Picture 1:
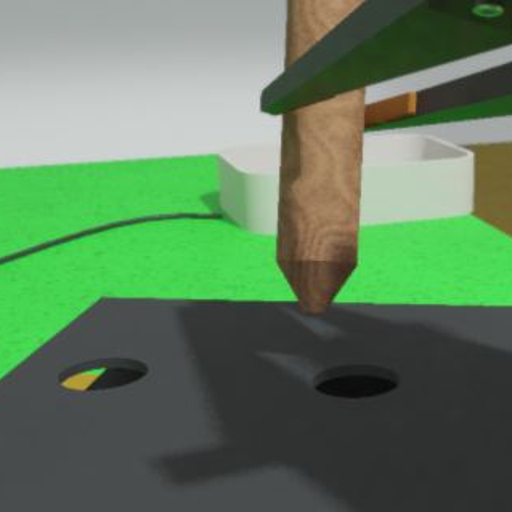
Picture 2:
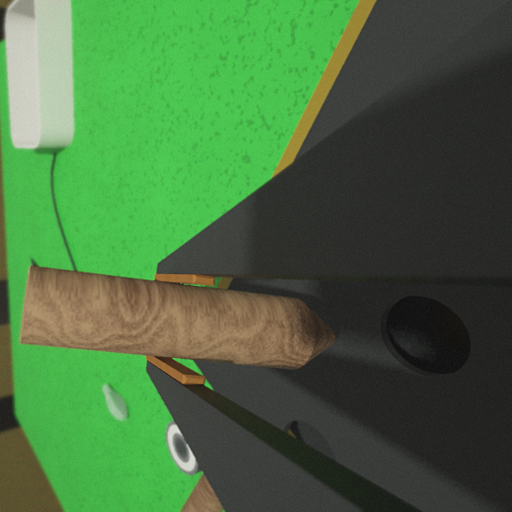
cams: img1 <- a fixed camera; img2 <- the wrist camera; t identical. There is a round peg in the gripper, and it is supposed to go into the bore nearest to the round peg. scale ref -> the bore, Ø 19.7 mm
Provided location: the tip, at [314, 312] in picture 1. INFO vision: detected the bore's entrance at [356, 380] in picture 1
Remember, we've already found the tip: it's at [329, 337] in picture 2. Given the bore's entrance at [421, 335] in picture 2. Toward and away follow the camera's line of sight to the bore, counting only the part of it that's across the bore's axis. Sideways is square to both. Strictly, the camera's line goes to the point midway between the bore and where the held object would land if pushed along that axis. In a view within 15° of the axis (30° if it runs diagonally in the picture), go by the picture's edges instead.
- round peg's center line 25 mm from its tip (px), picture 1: [319, 203]
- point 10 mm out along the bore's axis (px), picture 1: [354, 338]
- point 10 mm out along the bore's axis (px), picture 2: [397, 344]
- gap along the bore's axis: 11 mm
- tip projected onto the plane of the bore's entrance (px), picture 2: [356, 328]
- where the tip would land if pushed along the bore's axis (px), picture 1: [316, 359]

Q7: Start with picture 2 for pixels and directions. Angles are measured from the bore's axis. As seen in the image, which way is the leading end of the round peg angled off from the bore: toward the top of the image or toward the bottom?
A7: bottom

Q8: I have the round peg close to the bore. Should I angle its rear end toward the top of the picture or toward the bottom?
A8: Bottom

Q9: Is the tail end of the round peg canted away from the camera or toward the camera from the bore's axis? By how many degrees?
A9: 8 degrees away

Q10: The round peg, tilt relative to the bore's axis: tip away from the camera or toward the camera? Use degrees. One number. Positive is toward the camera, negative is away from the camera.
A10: 8

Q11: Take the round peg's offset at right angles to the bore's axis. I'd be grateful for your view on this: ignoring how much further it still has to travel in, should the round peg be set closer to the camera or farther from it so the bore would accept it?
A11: closer

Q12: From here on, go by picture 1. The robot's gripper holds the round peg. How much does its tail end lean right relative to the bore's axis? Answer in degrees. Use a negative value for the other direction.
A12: 5

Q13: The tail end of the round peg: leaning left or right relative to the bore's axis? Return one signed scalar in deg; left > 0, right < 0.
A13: -5

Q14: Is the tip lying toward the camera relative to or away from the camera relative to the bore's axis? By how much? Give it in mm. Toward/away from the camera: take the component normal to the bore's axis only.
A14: 14 mm away
